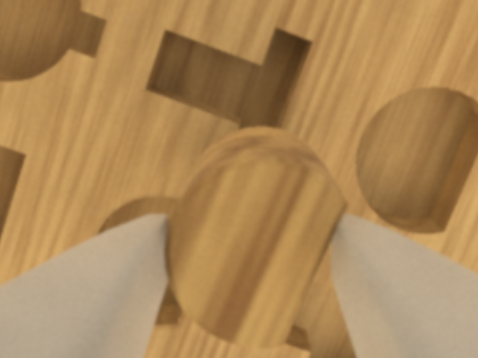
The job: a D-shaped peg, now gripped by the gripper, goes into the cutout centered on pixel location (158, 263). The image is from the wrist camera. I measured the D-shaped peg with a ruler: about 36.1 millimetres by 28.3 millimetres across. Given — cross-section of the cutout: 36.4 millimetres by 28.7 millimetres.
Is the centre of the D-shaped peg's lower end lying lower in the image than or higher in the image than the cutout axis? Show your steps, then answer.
Leading end at (260, 200), cutout at (158, 263)
Gap along the axis ≈ 17.0 mm
Pushed straight in, it lands at (259, 187)
Its miss has a component of 75.2 px toward the top of the picture
Scale that way ≈ 3.66 px/mm
Offset = 75.2 / 3.66 = 20.5 mm
So: Higher
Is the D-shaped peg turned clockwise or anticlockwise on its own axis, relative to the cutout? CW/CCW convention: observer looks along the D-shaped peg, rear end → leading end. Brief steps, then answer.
Across its leading end, its midline runs from (210, 180) to (308, 220)
Matched to the cutout, that would run from (209, 182) to (309, 218)
So it's rolled about 3° clockwise
So: Clockwise
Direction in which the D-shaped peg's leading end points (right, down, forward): [0.00, -0.25, 0.97]
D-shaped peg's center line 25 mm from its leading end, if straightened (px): (261, 223)
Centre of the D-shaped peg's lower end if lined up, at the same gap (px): (151, 281)
